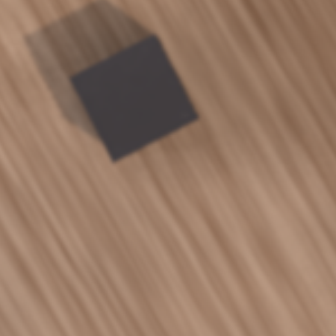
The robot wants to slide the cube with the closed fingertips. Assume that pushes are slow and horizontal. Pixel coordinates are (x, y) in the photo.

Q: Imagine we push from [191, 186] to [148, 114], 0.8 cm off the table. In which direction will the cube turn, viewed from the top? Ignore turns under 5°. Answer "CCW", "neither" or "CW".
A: neither
